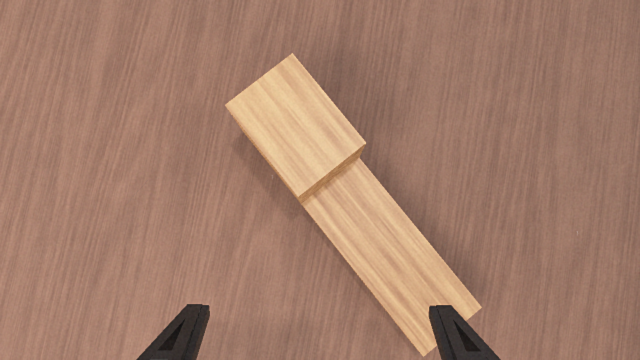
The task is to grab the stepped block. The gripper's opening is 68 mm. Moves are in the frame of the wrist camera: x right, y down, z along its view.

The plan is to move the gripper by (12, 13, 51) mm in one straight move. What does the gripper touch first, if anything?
Nothing

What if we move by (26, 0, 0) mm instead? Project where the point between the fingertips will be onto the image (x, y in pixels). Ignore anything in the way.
(403, 309)

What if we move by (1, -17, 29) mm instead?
(321, 243)
